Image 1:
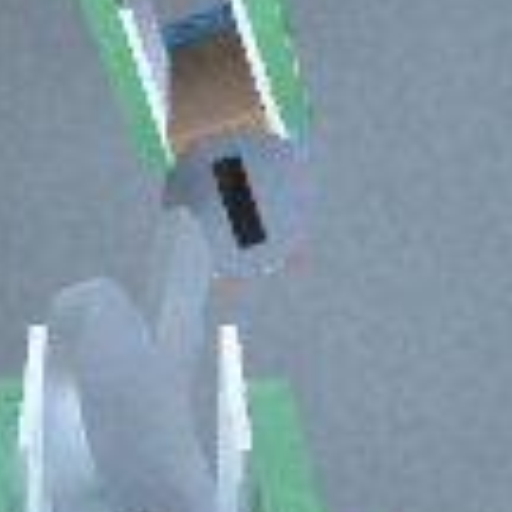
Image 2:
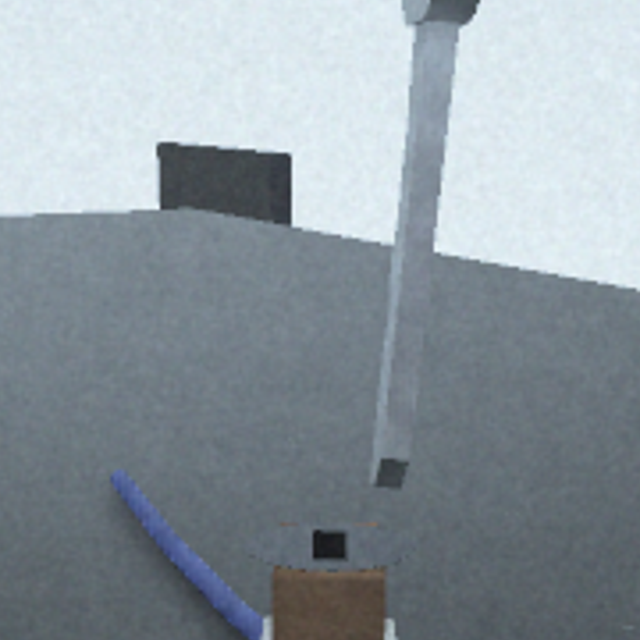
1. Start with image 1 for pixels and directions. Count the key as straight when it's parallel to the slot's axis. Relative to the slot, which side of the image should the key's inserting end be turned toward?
Left

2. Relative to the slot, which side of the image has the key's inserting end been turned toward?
Right

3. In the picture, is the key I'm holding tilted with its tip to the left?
No

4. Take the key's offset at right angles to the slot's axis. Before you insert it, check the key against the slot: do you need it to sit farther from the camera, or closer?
Closer

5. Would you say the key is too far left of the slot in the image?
Yes

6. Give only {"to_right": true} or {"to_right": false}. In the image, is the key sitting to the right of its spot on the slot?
{"to_right": false}
